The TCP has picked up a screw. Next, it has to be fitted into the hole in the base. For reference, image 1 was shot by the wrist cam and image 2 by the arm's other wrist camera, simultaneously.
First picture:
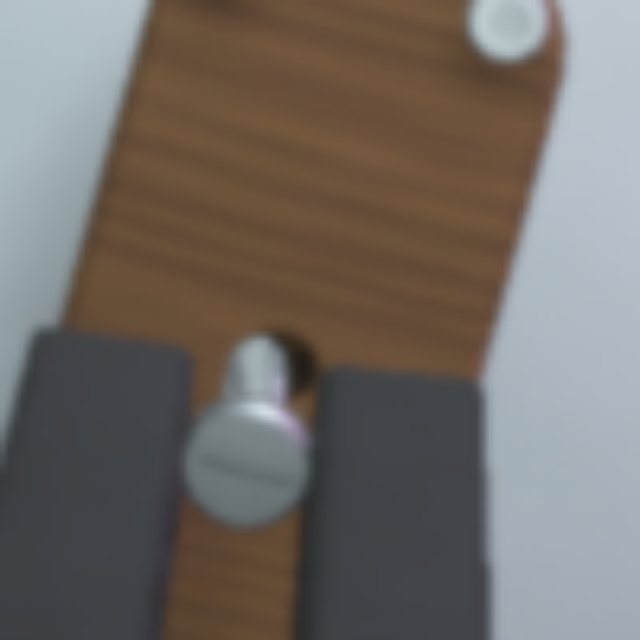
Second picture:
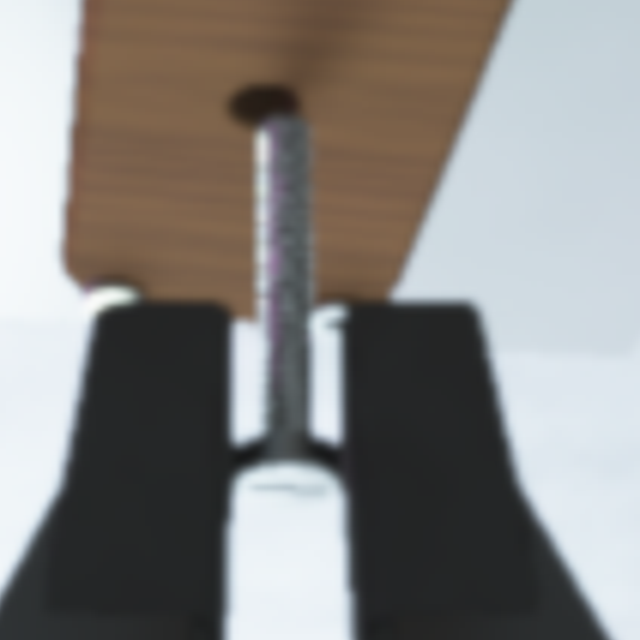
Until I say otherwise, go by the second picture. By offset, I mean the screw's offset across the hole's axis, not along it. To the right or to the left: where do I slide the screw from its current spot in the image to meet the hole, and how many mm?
To the left, 1.5 mm
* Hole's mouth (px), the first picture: [278, 370]
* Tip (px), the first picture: [257, 365]
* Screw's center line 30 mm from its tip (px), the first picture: [245, 465]
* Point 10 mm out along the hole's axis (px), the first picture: [276, 398]
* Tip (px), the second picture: [285, 126]
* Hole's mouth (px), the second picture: [265, 107]
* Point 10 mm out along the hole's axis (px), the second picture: [265, 214]
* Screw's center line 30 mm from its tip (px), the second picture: [287, 480]
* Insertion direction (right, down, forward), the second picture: [0.00, -0.79, 0.61]
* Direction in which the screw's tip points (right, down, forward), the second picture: [0.00, -0.80, 0.61]
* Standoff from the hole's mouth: 1.6 mm
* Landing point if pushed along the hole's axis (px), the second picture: [285, 110]
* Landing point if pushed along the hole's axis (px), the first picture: [257, 361]
